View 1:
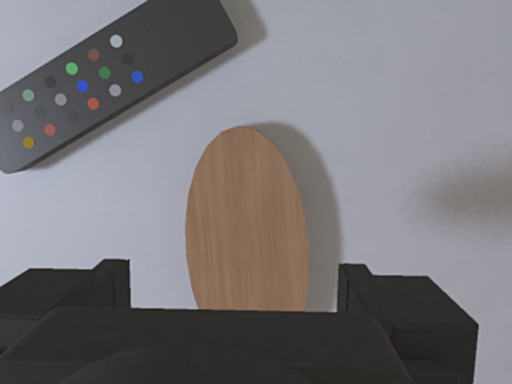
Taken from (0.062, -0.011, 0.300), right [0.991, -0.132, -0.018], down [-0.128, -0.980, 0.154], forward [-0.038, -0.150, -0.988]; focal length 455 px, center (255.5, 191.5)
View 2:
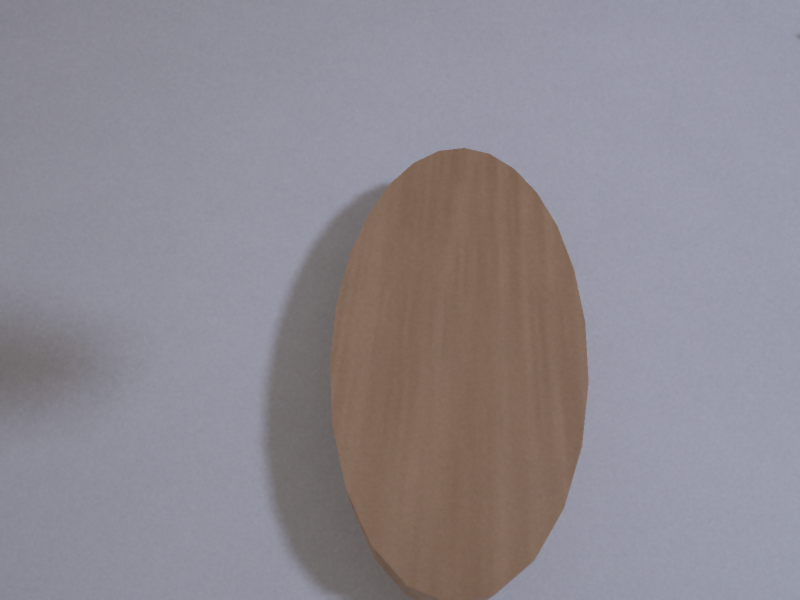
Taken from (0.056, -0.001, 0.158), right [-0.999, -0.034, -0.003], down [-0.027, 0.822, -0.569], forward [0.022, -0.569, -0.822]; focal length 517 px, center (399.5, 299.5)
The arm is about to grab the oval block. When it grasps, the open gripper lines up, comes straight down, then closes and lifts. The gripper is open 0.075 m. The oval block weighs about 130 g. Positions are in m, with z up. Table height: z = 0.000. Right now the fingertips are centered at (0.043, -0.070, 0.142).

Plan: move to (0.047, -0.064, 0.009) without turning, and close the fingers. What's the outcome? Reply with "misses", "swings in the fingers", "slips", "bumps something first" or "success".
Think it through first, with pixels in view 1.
Open fingertips: (194, 205) and (310, 207)
Their height above the table: 0.009 m
Way in: a finger hits the oval block at (191, 191).
Answer: bumps something first

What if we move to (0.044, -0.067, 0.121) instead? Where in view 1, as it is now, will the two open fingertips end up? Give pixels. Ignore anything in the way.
(146, 264) and (330, 267)

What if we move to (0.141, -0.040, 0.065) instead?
(351, 157) and (498, 159)

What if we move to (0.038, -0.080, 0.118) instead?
(139, 292) and (318, 296)

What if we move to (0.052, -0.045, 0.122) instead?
(157, 209) and (345, 212)
